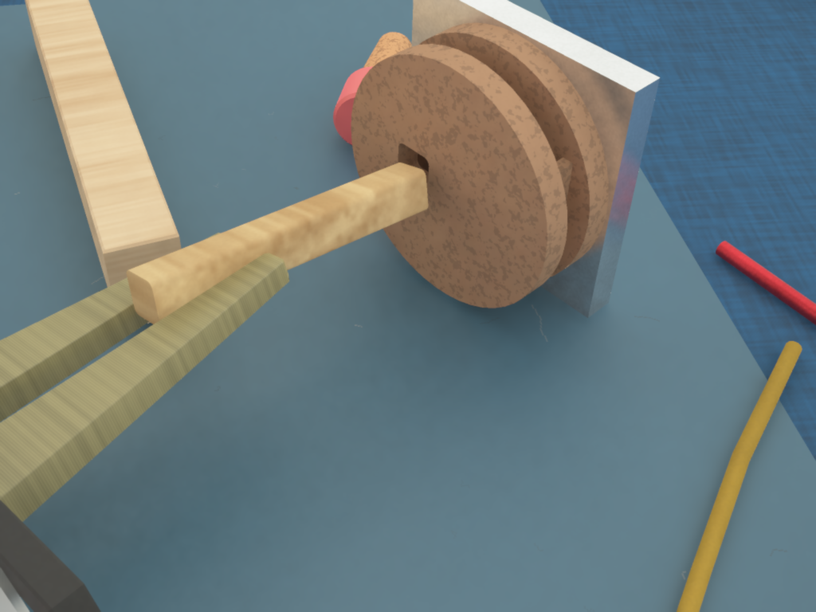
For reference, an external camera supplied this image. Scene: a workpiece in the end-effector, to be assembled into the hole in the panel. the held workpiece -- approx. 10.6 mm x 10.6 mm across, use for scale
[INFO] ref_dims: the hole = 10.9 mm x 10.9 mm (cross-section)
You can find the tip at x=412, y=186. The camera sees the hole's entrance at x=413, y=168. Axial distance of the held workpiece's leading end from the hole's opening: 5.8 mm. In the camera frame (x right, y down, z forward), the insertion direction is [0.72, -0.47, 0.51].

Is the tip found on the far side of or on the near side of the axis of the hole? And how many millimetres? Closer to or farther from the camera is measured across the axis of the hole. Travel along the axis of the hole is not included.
Near side, 4 mm
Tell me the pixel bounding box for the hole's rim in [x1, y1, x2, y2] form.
[397, 140, 429, 195]
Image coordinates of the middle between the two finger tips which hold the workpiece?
x=256, y=253
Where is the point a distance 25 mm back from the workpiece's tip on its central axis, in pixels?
x=333, y=219
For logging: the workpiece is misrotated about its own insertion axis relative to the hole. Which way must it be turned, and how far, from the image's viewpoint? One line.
clockwise 16.0 degrees
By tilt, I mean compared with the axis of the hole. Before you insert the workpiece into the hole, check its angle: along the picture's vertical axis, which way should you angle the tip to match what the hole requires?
Up
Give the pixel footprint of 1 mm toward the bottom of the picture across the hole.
4.0
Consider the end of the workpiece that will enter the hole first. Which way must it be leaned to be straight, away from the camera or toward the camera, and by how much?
Toward the camera, 2.9°
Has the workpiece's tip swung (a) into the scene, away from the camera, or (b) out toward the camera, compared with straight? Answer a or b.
a
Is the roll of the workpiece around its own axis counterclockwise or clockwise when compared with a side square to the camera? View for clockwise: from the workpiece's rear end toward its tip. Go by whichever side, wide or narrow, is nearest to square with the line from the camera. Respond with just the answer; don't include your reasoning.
Clockwise
